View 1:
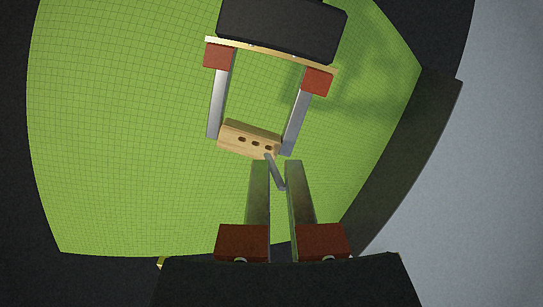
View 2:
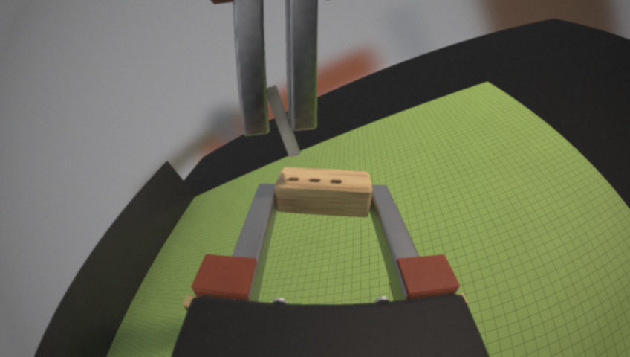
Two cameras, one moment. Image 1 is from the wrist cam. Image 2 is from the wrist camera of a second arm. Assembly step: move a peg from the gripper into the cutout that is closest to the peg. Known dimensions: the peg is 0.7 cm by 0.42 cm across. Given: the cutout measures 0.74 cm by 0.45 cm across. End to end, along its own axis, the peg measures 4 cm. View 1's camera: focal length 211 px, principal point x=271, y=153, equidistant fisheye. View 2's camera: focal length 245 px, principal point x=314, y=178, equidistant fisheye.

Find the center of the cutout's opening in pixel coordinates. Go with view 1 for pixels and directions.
x=269, y=148
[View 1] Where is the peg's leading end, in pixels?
x=267, y=154
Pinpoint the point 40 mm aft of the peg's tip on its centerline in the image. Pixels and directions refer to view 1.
x=282, y=188
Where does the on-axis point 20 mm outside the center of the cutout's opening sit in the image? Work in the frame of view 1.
x=268, y=159
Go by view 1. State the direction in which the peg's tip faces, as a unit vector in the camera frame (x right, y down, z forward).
[-0.28, -0.59, 0.76]
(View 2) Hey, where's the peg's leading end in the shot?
x=294, y=155
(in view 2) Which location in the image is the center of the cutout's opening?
x=292, y=178
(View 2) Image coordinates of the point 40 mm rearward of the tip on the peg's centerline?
x=270, y=87
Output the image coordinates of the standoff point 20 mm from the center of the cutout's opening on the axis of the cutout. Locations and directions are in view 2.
x=291, y=147
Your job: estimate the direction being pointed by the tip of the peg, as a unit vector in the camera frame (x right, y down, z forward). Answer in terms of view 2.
[0.30, 0.85, 0.43]
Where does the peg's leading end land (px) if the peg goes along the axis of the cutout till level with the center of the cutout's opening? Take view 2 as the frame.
x=295, y=180
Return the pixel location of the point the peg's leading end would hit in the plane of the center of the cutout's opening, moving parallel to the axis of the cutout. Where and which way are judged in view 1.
x=267, y=145
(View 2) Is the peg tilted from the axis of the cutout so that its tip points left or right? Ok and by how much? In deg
right, 18 deg
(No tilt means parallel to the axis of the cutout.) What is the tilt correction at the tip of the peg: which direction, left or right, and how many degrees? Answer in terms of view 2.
Left, 18°
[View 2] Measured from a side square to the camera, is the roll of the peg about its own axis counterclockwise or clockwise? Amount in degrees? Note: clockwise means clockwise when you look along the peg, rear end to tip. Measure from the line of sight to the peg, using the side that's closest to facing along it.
Unclear from this view: probably between 32 deg clockwise and 5 deg counterclockwise. A closer look or another angle would help.
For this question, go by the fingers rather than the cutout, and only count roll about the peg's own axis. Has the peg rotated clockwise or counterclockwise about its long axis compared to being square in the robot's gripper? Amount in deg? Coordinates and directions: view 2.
Unclear from this view: probably between 43 deg clockwise and 8 deg clockwise. A closer look or another angle would help.
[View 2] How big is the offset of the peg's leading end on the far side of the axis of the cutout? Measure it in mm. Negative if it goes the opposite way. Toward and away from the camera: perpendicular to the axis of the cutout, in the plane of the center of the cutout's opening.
-2
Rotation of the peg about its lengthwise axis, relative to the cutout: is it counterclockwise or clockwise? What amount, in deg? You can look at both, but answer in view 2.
Hard to tell from this view: probably between 24 deg clockwise and 11 deg counterclockwise. A closer look or another angle would help.
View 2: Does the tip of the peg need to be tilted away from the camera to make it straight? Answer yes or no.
yes
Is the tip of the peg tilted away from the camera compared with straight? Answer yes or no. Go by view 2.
no
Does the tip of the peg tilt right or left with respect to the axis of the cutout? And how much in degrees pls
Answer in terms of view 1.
left, 17 deg
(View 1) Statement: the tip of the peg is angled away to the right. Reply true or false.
false
